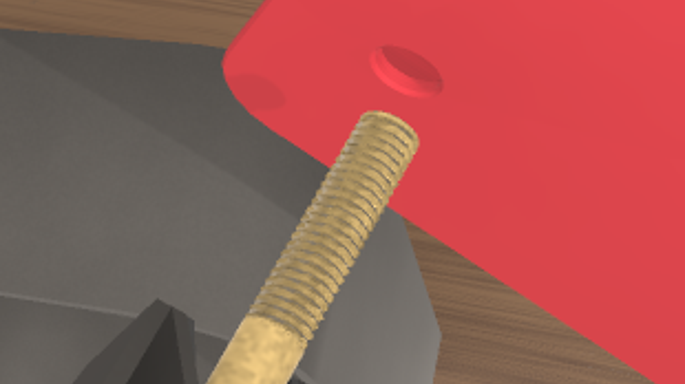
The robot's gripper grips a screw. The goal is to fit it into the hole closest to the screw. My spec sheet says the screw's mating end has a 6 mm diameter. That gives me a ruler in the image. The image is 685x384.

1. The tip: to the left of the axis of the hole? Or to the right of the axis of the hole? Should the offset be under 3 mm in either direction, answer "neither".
neither
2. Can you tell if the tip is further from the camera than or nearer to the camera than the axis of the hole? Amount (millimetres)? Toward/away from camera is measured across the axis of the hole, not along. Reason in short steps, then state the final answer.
Tip at (390, 130), hole at (405, 72)
Gap along the axis ≈ 7.7 mm
Pushed straight in, it lands at (426, 65)
Its miss has a component of 15.2 px nearer to the camera
Scale that way ≈ 5.74 px/mm
Offset = 15.2 / 5.74 = 2.6 mm
Answer: 2.6 mm nearer
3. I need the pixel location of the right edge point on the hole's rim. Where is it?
(437, 88)
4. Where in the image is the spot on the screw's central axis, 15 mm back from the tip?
(314, 264)
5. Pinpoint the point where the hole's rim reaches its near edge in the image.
(415, 55)
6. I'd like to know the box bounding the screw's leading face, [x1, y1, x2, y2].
[361, 109, 420, 150]
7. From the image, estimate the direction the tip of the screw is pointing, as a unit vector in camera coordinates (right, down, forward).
[0.49, -0.80, 0.34]
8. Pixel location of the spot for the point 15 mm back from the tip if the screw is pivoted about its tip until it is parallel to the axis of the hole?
(316, 265)
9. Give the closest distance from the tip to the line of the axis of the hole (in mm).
3.0
